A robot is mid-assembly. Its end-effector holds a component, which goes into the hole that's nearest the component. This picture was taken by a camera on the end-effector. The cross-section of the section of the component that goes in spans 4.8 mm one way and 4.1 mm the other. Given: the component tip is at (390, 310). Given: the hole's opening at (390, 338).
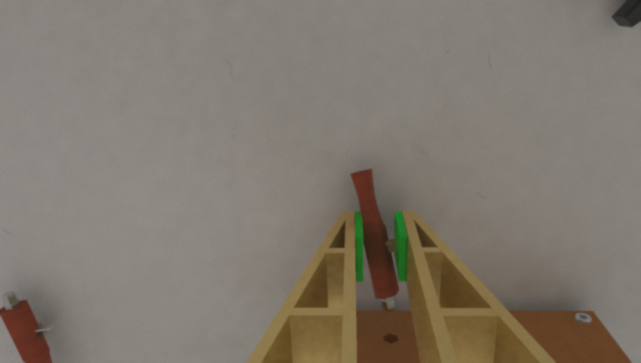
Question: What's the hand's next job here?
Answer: Swing the component's tail end 13° right and 17° towards the camera, pivoting on its tip. Roll it 16° counterclockwise, as seen from its tail end. Shift the component 0.2 cm towards the camera. Then guide it straight in.
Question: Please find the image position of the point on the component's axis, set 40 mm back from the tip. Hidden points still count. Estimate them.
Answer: (363, 181)
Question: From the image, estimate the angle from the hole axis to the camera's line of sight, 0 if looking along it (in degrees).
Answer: 53°
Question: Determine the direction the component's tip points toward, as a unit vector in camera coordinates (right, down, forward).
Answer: [0.21, 0.98, 0.03]
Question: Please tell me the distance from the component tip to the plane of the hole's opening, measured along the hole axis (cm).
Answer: 0.9 cm
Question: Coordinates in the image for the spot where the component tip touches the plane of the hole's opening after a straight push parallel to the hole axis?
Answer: (390, 334)
